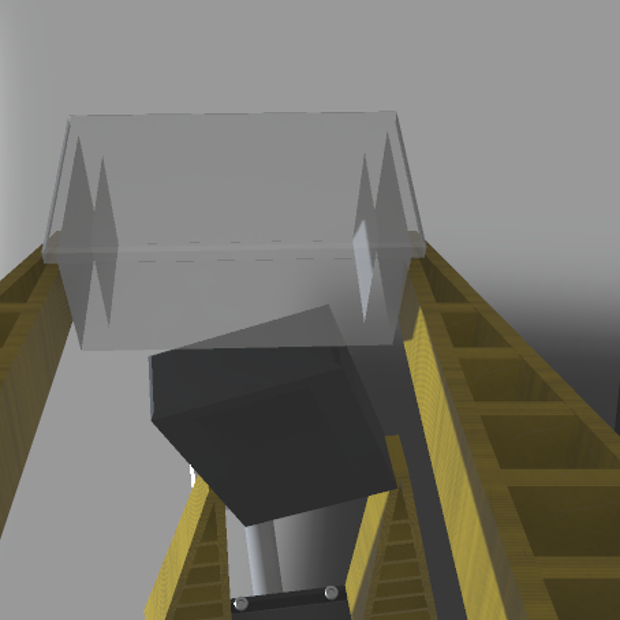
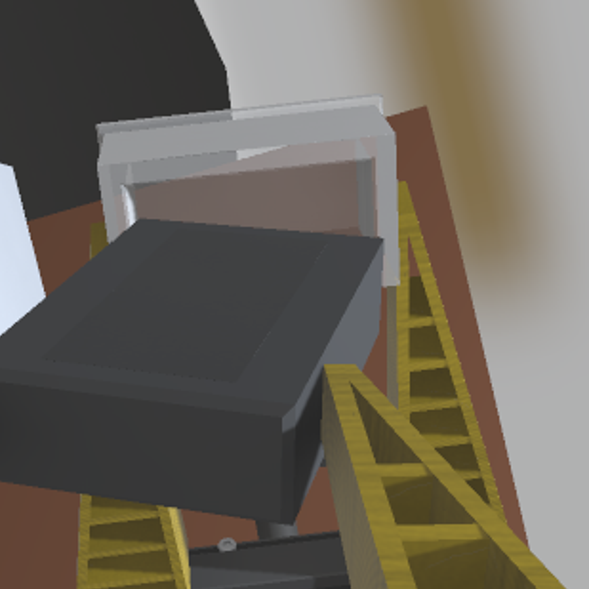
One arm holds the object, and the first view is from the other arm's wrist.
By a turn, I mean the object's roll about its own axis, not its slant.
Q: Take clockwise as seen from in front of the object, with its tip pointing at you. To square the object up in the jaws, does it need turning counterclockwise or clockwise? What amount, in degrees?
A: 0°
